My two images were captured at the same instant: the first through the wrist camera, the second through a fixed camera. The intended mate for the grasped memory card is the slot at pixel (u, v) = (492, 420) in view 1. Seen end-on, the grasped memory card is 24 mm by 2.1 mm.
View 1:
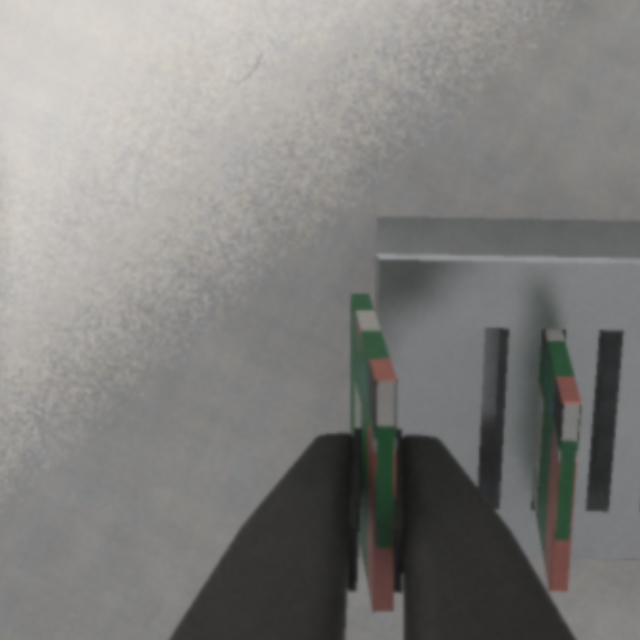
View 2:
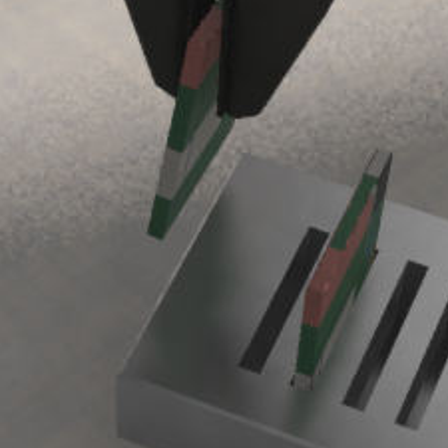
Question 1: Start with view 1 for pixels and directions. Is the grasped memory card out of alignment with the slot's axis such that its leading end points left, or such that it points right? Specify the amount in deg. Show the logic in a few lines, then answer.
Leading end at (359, 392)
30 mm back along its center line: (382, 490)
If it were straight, that would be at (352, 524)
The difference has a component of 32.0 px right
At about 10.22 px/mm, that's 32.0 / 10.22 = 3.1 mm
Its back end leans asin(3.1 / 30) = 6° that way, so its leading end points left
So: Left, 6°

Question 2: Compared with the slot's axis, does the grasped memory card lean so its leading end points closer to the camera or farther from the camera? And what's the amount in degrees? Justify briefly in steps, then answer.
If it were straight, the grasped memory card would be seen about 26° from end-on
It's seen about 19° from end-on
Its back end leans 26 - 19 = 7° closer to the camera, so its leading end points farther from the camera
So: Farther, 7°

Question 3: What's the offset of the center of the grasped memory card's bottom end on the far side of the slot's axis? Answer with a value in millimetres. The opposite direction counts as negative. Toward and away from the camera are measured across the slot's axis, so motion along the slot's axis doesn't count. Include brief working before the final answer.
View 1: leading end at (359, 392), slot at (492, 420)
View 2: leading end at (190, 180), slot at (285, 297)
Let g be the gap along the axis, d the offset away from view 1's camera, and s the offset to the right in view 1
s ≈ -15.8 mm
In view 1 it looks -5.3 mm out along the axis: 0.45 g + 0.89 d + 0.08 s = -5.3
In view 2 it looks 13.6 mm out along the axis: 0.61 g - 0.78 d - 0.16 s = 13.6
Solving: g = 7.5 mm, d = -8.3 mm
So: -8.3

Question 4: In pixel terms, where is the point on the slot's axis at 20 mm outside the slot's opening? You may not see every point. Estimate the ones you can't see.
(503, 502)

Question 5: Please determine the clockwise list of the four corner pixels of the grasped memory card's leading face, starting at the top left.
(350, 293), (368, 293), (367, 488), (349, 488)

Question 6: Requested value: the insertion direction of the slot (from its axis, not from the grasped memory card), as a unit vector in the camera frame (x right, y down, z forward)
[0.03, -0.37, 0.93]

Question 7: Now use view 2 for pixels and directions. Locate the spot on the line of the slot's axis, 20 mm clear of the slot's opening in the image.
(297, 196)

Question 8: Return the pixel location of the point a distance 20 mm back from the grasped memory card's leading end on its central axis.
(218, 63)

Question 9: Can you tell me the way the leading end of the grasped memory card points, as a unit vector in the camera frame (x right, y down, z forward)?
[-0.15, 0.64, 0.75]

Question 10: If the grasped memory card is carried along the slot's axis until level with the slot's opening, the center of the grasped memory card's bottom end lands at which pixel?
(189, 218)

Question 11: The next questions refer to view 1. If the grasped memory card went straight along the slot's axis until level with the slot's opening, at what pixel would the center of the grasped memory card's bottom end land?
(360, 365)

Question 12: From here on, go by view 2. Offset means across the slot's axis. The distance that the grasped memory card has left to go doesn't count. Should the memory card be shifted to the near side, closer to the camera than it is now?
Yes
